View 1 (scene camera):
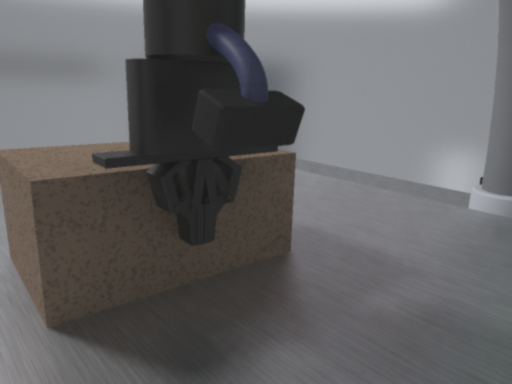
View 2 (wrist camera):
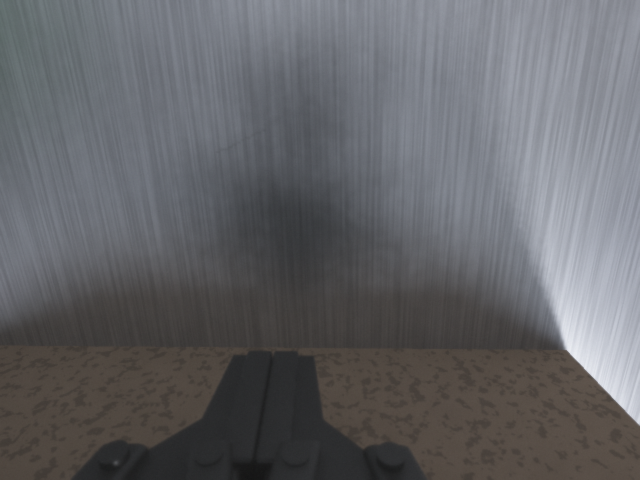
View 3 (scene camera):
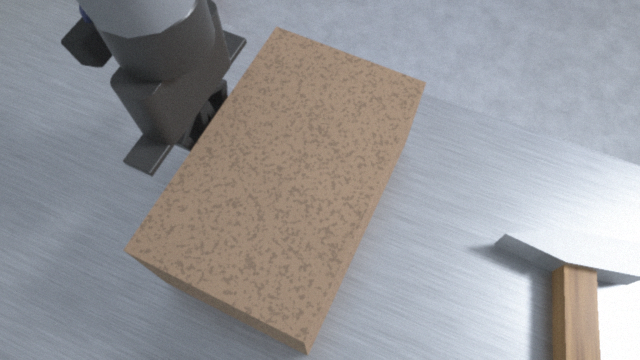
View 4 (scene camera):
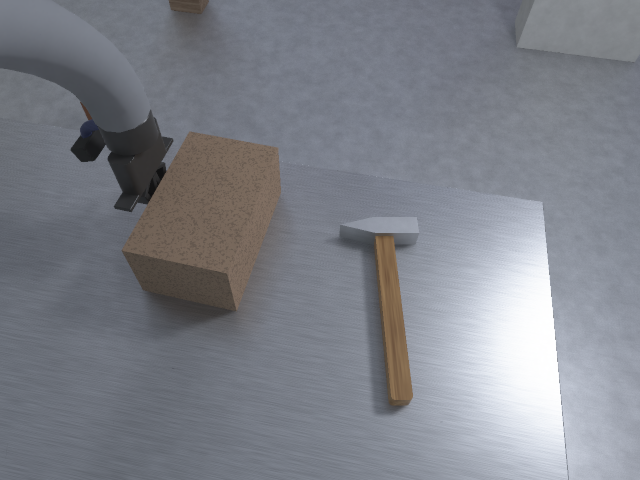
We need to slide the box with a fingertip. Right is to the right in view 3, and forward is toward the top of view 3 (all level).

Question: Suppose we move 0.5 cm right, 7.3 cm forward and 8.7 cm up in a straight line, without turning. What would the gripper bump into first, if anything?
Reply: Nothing
